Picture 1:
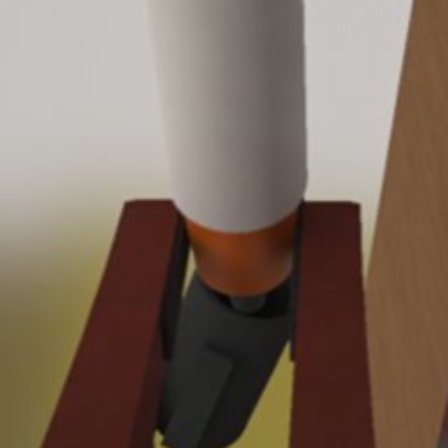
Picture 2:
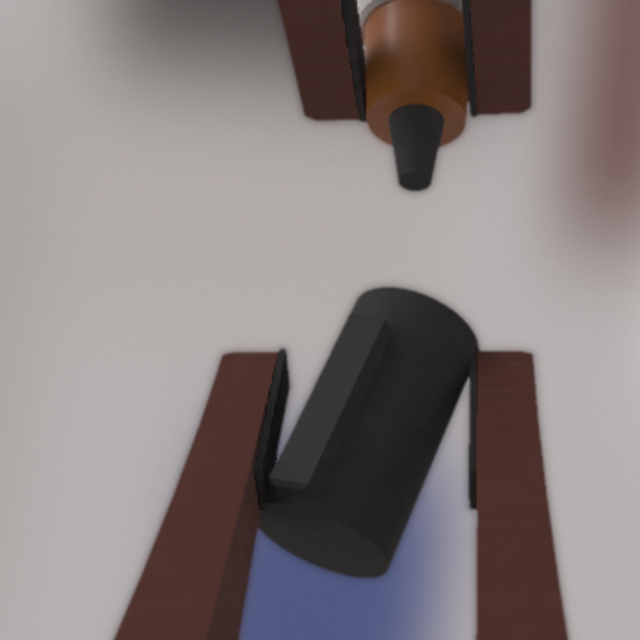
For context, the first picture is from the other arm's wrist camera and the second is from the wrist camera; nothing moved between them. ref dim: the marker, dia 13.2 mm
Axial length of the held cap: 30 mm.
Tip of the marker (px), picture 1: (248,299)
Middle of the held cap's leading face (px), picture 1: (253,279)
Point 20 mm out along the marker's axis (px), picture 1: (255,389)
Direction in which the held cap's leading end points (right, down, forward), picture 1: [0.32, -0.70, -0.64]
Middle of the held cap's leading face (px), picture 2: (417,327)
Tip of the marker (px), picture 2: (414,182)
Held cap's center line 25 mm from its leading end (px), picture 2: (336,505)
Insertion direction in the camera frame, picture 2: [0.01, -0.89, 0.45]
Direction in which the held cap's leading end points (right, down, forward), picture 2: [0.35, -0.80, 0.49]
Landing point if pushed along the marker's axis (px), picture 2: (419,240)
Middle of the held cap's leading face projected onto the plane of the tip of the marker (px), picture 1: (249,222)
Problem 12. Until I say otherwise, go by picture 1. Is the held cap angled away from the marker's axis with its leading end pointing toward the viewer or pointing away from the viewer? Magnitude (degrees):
Away, 3.8 deg
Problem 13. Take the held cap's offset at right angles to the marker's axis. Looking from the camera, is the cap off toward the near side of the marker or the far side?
Far side
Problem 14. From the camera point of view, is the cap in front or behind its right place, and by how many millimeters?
Behind, 13 mm
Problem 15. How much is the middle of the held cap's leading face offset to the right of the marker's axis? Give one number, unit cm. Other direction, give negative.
0.1
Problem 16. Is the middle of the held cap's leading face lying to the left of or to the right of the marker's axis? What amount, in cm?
Right, 0.1 cm
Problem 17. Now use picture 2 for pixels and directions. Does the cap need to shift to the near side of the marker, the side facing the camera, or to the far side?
near
